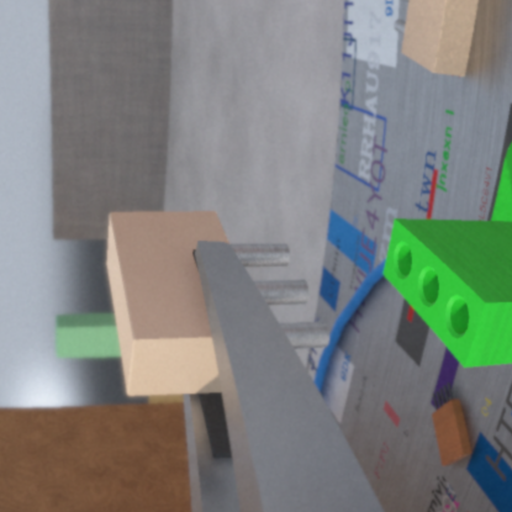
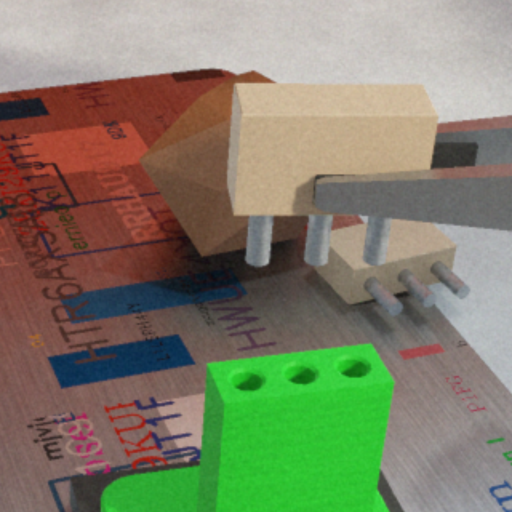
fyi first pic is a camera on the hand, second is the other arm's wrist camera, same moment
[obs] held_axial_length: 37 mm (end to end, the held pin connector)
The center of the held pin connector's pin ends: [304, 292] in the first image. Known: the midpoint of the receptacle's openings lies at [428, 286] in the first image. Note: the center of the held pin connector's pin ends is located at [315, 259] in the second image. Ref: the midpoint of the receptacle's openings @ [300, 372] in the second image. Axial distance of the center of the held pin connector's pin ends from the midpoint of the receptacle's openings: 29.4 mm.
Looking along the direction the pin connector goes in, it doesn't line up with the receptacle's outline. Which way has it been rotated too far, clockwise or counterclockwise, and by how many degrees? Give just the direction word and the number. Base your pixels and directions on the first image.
clockwise 10.1
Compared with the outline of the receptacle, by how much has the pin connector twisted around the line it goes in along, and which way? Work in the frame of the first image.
Clockwise, 10.1°.
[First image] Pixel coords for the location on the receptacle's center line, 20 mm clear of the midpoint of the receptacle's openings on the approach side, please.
[346, 288]
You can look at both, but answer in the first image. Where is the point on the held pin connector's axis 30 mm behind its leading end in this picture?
[153, 295]
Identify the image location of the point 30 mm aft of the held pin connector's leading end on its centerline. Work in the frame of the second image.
[331, 129]
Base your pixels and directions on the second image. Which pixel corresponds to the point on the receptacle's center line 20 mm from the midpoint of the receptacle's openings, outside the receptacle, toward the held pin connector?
[309, 296]
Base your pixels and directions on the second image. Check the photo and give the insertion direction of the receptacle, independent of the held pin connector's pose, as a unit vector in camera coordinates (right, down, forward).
[-0.04, 0.83, 0.56]
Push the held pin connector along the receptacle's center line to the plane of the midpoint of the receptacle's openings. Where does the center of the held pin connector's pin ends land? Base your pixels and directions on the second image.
[302, 373]
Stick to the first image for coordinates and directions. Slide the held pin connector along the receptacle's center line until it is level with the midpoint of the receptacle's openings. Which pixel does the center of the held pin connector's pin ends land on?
[428, 289]
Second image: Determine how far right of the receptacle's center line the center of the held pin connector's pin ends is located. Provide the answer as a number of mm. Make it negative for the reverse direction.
0.4
